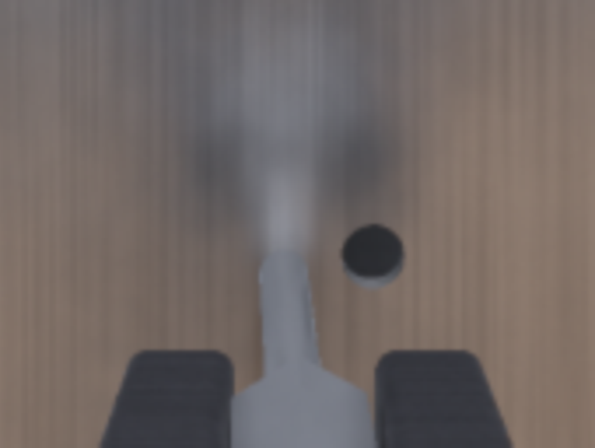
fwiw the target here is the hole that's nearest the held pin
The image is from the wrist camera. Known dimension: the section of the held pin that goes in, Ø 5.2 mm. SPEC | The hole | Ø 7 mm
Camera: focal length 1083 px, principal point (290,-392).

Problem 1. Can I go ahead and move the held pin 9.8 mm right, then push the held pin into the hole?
Yes. It's already straight, so go ahead.
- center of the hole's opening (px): (373,256)
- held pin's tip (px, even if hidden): (283,270)
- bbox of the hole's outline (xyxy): [341, 224, 404, 288]
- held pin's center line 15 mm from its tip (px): (292,365)
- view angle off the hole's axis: 32 deg
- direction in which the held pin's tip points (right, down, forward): [-0.06, 0.02, 1.00]
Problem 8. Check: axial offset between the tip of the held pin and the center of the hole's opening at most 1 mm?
yes
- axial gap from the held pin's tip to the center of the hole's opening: 0.2 mm
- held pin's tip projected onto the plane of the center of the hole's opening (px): (283,269)
